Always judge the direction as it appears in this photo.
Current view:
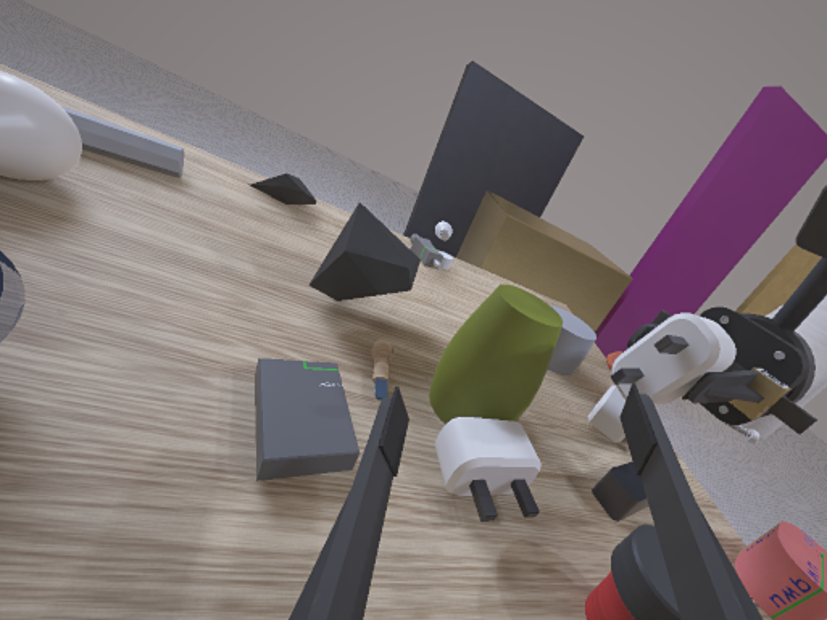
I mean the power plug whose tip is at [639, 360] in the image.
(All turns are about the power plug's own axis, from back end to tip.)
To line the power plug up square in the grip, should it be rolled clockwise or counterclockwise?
counterclockwise
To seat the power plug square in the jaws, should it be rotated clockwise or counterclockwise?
counterclockwise
